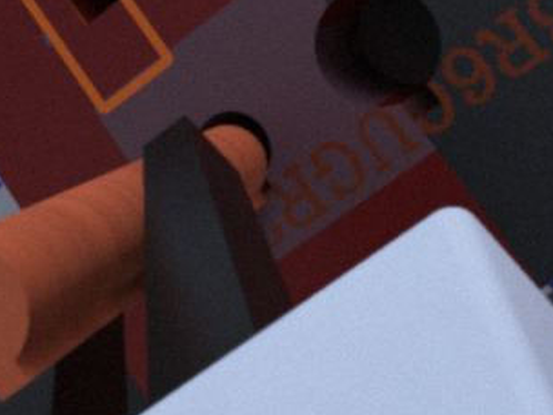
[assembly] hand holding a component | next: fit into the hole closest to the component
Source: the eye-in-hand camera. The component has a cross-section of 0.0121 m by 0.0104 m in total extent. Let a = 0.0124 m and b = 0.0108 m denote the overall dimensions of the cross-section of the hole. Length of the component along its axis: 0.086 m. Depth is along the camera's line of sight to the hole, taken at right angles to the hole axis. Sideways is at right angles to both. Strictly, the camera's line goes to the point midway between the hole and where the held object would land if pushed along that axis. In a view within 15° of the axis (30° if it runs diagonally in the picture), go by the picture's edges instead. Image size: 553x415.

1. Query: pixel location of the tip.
[228, 164]
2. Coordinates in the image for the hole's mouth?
[233, 150]
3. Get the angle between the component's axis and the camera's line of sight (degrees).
15
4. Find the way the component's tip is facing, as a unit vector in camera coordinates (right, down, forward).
[0.31, 0.02, 0.95]
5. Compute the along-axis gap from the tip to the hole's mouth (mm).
3.0
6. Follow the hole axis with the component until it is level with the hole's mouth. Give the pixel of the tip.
[234, 161]
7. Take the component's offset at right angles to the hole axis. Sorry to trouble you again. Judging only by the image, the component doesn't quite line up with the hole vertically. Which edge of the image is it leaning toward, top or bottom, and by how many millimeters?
Bottom, 1.3 mm
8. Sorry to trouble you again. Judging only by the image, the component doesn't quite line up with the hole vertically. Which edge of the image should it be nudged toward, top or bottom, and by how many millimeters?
Top, 1.3 mm
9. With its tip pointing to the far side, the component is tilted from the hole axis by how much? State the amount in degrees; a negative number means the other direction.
3
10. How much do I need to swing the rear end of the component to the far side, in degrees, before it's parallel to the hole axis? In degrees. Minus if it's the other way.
3
